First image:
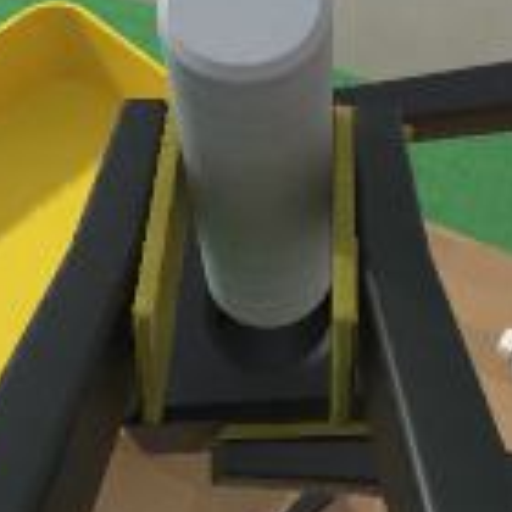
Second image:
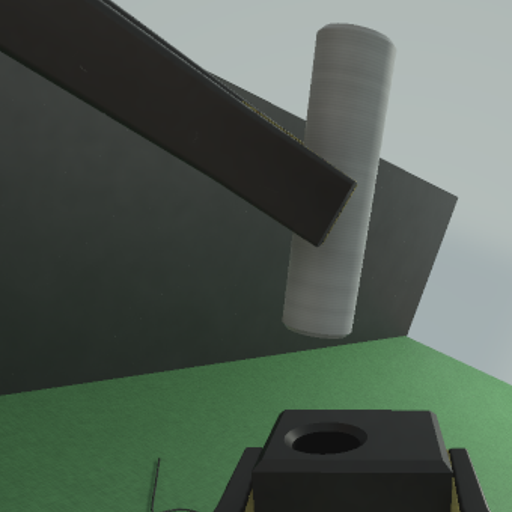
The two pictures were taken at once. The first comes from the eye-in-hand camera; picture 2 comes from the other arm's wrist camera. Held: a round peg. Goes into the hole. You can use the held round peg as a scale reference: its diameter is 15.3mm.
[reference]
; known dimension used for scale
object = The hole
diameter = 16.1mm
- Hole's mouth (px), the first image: (274, 306)
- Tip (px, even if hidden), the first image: (269, 270)
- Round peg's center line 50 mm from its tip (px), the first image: (248, 42)
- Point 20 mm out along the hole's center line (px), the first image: (271, 269)
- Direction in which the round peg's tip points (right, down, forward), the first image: [0.00, 0.56, 0.83]
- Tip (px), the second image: (316, 330)
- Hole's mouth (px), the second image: (326, 437)
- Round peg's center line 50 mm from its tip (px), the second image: (352, 76)
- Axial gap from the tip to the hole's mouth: 25.3 mm
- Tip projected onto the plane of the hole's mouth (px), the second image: (319, 436)
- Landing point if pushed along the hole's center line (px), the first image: (273, 316)

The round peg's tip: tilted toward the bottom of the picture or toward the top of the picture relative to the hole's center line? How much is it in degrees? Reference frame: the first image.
Down, 10 deg

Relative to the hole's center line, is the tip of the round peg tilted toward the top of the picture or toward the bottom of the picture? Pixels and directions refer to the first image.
Down

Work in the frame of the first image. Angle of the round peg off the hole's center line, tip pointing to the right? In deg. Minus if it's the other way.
1

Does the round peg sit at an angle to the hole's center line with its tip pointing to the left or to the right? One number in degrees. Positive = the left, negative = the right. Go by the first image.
-1

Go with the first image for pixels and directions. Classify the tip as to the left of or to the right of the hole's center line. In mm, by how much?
Left, 0.1 mm

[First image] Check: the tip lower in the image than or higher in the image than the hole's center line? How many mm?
Lower, 1.5 mm

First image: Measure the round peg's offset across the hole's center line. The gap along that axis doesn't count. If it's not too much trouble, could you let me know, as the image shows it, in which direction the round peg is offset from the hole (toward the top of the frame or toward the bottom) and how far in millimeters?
Toward the bottom of the frame, 1.5 mm

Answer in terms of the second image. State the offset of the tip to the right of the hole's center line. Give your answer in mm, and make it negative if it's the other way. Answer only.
-1.5

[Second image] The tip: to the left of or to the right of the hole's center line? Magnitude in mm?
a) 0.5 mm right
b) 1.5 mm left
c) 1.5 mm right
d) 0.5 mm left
b
